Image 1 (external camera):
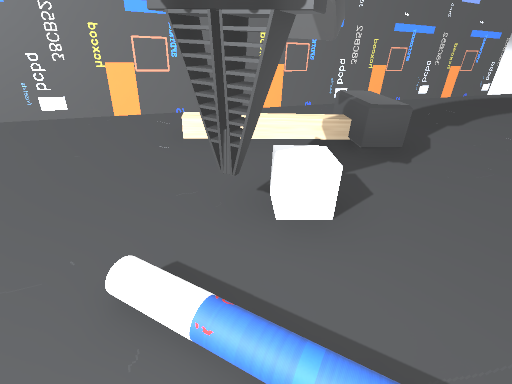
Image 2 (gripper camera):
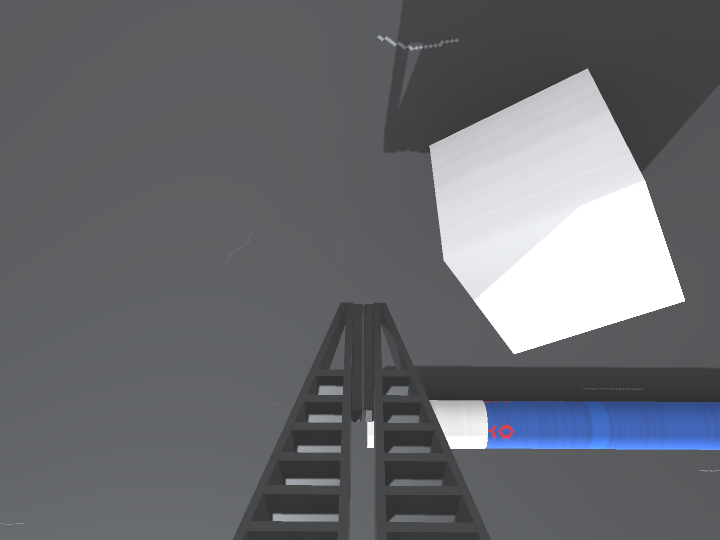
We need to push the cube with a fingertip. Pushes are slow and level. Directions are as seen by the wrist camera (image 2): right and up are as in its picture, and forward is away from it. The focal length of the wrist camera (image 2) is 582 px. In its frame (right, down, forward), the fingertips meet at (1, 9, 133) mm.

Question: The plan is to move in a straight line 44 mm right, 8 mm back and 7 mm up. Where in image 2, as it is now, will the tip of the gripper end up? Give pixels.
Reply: (568, 279)

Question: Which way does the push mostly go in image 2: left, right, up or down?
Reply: right

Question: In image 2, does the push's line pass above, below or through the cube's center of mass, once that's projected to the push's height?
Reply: Below it

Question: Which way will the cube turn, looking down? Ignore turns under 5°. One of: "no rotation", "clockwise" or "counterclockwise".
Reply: counterclockwise

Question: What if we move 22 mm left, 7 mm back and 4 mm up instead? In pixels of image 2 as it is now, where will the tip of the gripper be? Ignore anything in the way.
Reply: (261, 295)

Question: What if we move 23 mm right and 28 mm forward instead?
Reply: (443, 303)

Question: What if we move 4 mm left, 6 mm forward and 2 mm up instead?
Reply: (346, 301)
